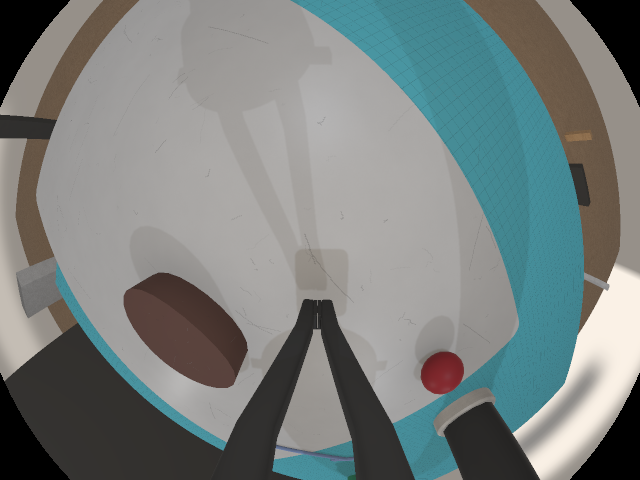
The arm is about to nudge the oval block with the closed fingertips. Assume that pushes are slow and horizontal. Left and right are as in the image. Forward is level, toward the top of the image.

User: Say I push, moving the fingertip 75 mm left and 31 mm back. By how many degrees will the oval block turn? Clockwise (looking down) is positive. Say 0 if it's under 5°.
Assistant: 13

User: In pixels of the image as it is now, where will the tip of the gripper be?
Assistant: (215, 336)

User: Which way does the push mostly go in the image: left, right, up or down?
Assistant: left

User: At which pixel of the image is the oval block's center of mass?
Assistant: (183, 331)

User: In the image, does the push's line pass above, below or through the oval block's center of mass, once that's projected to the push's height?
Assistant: Below it

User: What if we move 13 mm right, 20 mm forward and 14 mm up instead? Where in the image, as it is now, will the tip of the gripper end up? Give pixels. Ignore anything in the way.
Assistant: (342, 285)
